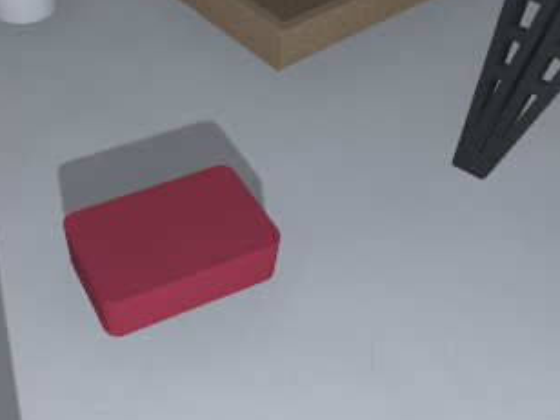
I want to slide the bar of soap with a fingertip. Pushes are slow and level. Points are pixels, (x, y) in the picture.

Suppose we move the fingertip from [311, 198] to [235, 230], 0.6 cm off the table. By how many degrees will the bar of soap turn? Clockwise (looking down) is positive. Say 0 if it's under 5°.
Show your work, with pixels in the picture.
In the picture, it goes mostly left.
The center of mass is at [171, 247]. Projected to the push's height, it's at [171, 257].
The push's line passes through the center of mass.
Pushing left, through the center of mass, slides it with almost no turn.
Answer: 0
